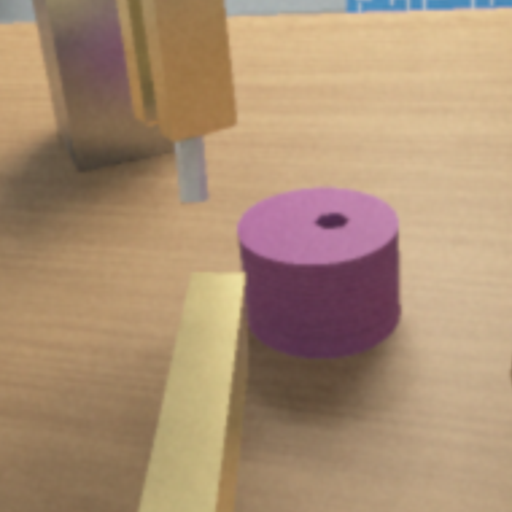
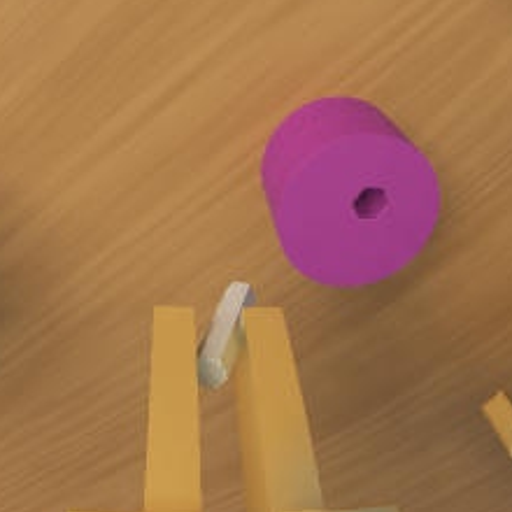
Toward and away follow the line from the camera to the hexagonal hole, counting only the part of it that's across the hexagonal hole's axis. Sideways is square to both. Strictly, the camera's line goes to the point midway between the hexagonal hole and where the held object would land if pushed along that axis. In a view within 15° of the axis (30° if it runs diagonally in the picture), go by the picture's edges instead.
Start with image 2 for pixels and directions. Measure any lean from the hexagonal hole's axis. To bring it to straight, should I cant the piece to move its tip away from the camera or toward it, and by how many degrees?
Tip toward the camera, 16.5°

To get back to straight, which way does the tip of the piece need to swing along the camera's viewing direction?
Toward the camera

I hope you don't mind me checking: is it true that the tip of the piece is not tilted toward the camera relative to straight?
Yes

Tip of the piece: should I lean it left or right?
Left.

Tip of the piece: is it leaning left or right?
Right.

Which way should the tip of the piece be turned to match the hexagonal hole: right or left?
Left

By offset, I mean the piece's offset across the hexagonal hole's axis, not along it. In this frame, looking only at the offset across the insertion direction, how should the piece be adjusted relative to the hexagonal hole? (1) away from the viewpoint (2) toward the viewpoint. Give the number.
2

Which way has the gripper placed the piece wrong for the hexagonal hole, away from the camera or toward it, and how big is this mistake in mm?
Away from the camera, 11 mm.

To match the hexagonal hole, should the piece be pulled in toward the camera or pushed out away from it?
Pulled in

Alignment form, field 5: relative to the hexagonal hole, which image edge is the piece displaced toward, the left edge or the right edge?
Left edge
